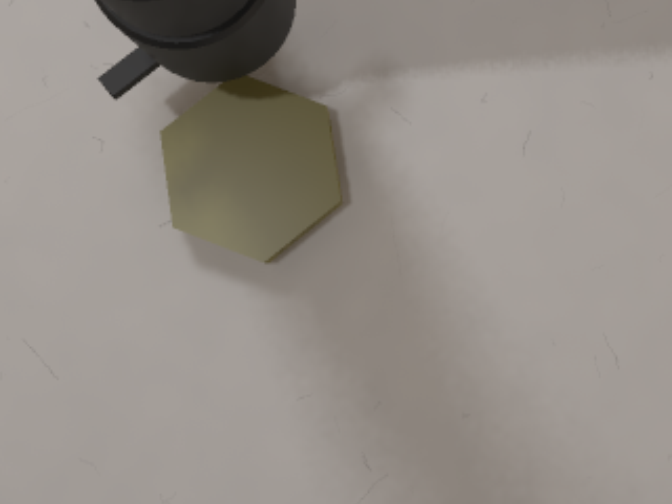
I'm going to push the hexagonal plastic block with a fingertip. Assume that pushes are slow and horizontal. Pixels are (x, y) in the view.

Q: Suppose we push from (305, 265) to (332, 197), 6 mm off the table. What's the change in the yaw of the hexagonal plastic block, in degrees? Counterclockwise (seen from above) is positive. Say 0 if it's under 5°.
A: 15

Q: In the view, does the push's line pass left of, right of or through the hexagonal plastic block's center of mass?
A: Right of it

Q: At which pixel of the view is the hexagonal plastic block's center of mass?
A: (252, 168)

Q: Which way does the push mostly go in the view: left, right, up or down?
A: up
